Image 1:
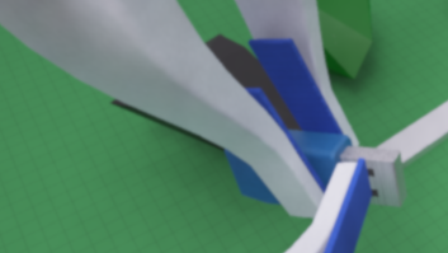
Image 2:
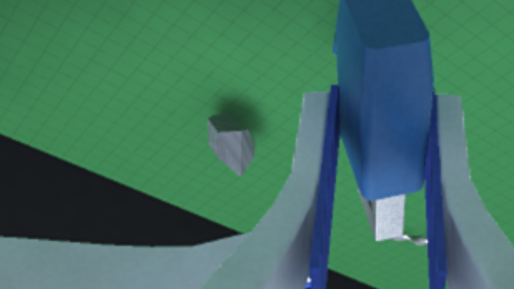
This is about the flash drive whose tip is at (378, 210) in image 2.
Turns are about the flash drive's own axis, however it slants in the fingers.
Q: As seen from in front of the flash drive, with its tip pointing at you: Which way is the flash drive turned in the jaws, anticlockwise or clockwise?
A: clockwise
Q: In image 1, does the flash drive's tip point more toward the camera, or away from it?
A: toward
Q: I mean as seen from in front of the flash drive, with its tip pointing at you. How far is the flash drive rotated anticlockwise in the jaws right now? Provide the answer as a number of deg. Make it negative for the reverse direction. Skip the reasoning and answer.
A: -17
